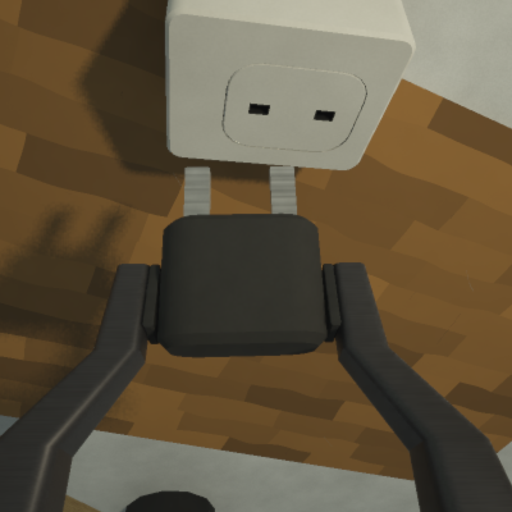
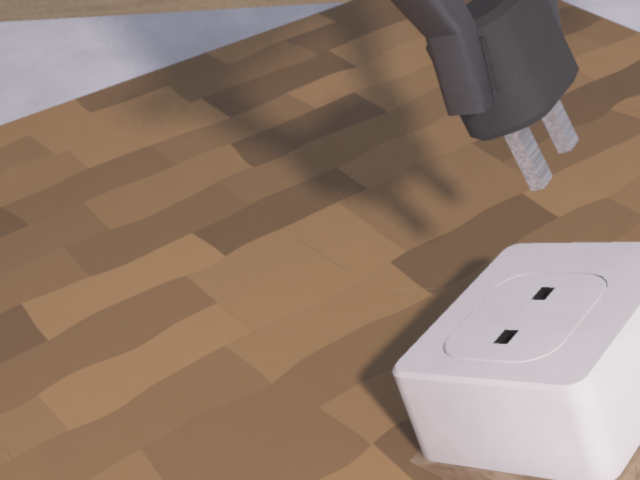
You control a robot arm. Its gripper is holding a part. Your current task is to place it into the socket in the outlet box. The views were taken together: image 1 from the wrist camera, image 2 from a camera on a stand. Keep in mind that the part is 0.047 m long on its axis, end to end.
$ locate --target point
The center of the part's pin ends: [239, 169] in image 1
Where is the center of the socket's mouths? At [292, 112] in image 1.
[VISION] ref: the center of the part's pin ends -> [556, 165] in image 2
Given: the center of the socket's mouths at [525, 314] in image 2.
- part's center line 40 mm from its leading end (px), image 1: [242, 320]
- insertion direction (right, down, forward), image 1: [-0.02, -0.84, 0.54]
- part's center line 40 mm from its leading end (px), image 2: [490, 31]
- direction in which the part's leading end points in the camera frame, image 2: [0.47, 0.84, 0.26]
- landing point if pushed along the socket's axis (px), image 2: [589, 279]
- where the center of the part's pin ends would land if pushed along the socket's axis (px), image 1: [239, 81]
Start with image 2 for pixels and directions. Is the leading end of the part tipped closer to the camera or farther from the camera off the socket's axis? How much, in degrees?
closer, 4.0°
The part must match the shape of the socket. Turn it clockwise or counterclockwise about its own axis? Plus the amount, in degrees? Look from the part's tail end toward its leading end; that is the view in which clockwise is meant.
clockwise, 7.2°
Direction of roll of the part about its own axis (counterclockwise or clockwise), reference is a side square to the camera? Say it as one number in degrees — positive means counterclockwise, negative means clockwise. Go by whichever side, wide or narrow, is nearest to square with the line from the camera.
-28.2
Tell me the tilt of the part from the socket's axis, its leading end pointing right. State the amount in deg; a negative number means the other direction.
9.1
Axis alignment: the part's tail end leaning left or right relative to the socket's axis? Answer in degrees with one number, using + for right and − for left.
-9.1
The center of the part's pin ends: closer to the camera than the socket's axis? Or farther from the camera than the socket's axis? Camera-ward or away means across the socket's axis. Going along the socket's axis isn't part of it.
farther
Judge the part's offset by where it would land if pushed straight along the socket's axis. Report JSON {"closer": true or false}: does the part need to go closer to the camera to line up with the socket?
{"closer": true}
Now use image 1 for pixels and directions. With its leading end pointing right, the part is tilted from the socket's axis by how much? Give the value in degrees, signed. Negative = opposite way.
0.3
